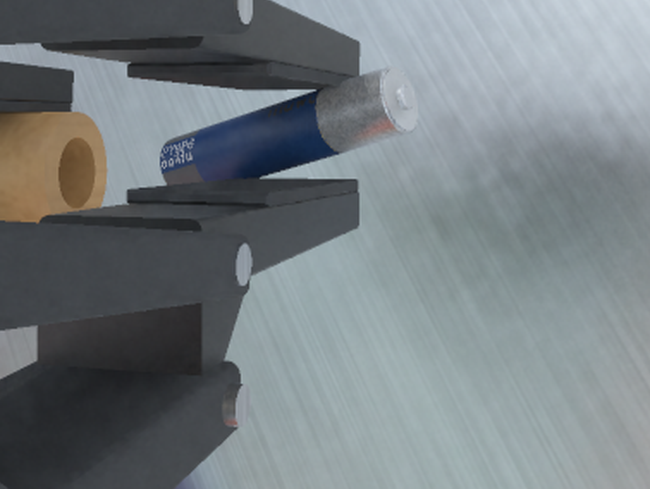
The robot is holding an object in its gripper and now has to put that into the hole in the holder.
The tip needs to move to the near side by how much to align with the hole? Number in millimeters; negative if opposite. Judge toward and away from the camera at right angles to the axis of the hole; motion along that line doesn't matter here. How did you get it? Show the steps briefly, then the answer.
Tip at (180, 168), hole at (77, 172)
Gap along the axis ≈ 20.3 mm
Pushed straight in, it lands at (72, 167)
Its miss has a component of 5.0 px to the near side
Scale that way ≈ 2.96 px/mm
Offset = 5.0 / 2.96 = 1.7 mm
=> -1.7

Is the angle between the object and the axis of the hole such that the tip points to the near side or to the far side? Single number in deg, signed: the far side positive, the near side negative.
16

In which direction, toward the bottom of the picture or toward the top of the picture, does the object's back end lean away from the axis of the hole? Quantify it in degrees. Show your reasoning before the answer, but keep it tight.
Tip at (180, 168)
30 mm back along its center line: (324, 123)
If it were straight, that would be at (351, 171)
The difference has a component of 46.4 px toward the top of the picture
At about 6.35 px/mm, that's 46.4 / 6.35 = 7.3 mm
Its back end leans asin(7.3 / 30) = 14° that way, so its tip points toward the bottom of the picture
=> Up, 14 degrees

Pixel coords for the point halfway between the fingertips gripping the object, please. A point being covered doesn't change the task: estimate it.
(300, 134)

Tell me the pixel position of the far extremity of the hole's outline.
(95, 173)

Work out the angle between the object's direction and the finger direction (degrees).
75 degrees

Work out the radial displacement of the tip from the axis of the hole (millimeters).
2.0 mm

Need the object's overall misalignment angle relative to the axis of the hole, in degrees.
21 degrees
